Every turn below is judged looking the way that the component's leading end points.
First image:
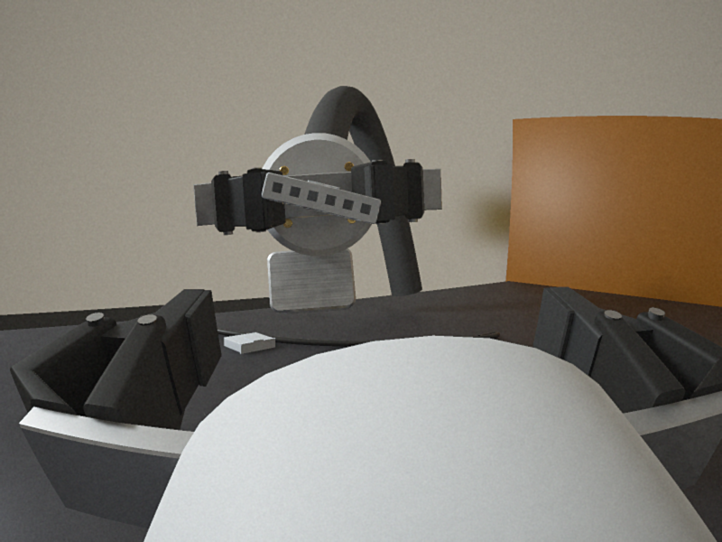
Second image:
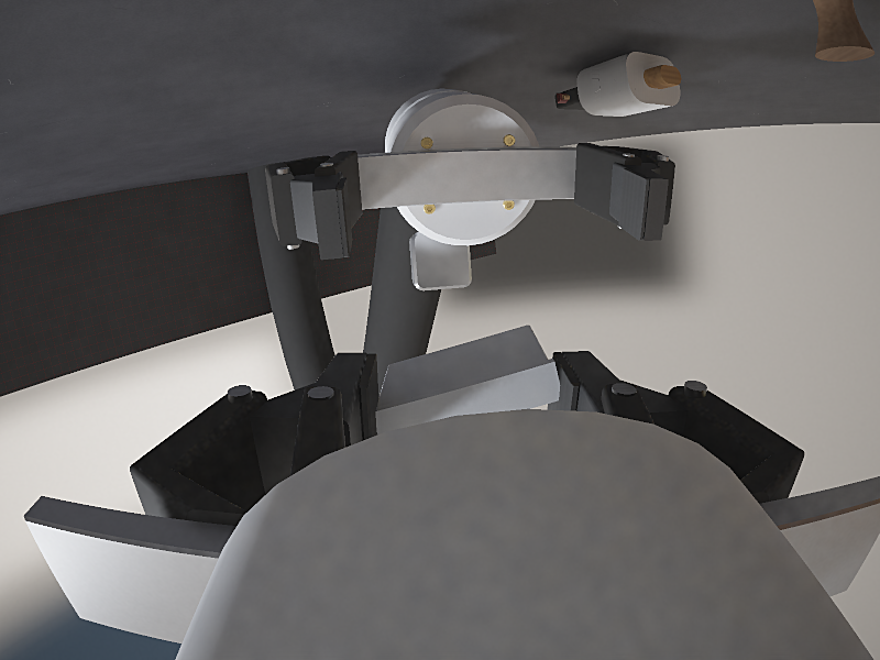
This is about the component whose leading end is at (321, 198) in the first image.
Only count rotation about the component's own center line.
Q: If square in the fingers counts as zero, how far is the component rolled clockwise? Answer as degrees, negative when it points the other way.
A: -17.3
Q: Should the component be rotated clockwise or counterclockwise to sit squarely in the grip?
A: Clockwise
